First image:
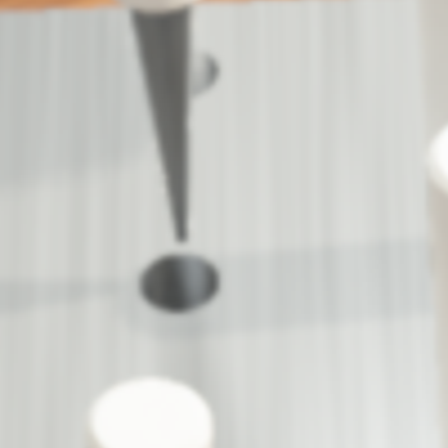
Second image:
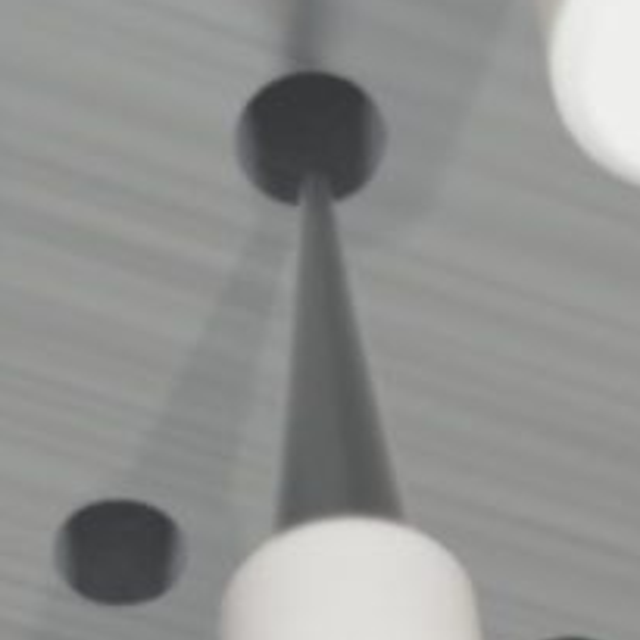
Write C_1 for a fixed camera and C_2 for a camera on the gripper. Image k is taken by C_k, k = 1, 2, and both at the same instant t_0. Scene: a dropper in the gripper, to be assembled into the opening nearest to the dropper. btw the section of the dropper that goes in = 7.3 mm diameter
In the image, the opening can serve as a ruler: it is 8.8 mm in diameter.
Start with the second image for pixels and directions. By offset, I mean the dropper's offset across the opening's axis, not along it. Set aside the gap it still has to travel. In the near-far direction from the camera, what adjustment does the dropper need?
Move it farther from the camera.

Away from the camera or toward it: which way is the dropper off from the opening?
toward
